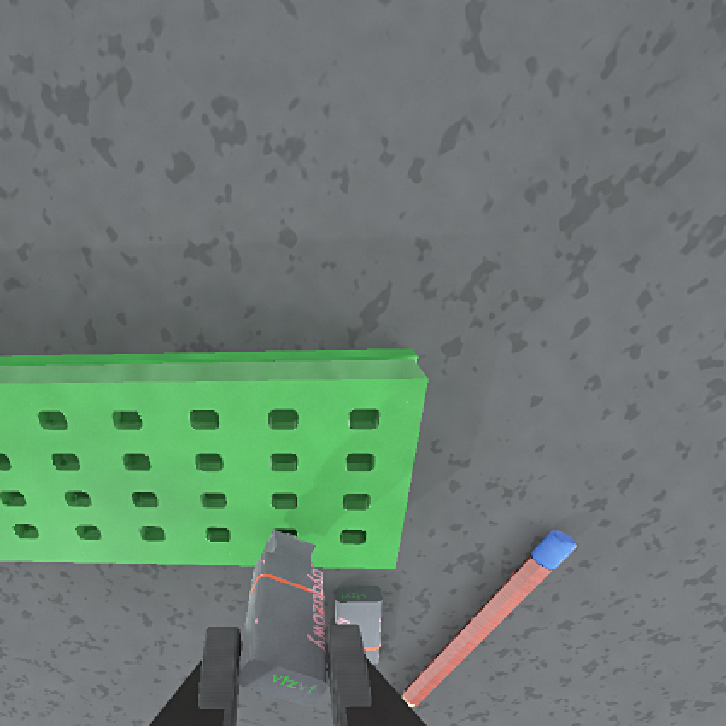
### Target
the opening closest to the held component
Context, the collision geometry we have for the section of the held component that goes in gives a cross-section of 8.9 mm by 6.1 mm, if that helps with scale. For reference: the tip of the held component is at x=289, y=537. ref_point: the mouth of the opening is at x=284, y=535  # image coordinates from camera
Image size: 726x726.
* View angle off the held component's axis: 34°
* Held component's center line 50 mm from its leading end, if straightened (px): x=283, y=641
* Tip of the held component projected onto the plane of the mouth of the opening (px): x=290, y=535

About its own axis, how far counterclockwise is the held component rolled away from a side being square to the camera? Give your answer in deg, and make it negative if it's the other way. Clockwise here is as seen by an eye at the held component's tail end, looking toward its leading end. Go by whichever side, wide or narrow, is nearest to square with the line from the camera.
-21

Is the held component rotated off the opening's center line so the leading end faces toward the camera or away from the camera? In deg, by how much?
Away, 1°

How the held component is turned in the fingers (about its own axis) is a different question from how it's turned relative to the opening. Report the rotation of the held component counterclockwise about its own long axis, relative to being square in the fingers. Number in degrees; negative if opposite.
-24

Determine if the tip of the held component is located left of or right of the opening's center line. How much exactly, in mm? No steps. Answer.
Right, 2.0 mm

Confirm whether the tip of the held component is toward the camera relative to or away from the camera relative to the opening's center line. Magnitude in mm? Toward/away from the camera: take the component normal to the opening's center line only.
Toward, 0.2 mm

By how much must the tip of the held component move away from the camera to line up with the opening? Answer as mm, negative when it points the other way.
0.2

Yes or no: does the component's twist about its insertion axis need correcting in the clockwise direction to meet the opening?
No
